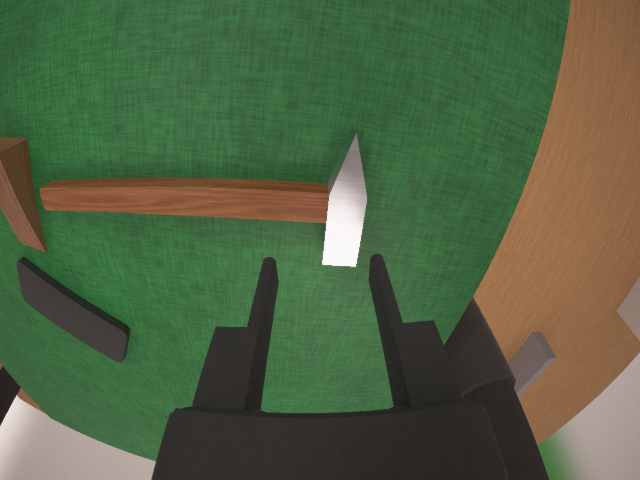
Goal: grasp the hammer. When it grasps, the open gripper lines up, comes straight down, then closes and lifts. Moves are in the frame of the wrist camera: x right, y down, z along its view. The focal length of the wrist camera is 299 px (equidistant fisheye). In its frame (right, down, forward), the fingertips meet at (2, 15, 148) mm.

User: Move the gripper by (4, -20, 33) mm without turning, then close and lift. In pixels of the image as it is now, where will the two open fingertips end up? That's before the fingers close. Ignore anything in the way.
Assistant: (291, 233) and (366, 231)

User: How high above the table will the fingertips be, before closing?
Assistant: 6 mm

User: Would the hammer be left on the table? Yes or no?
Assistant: No
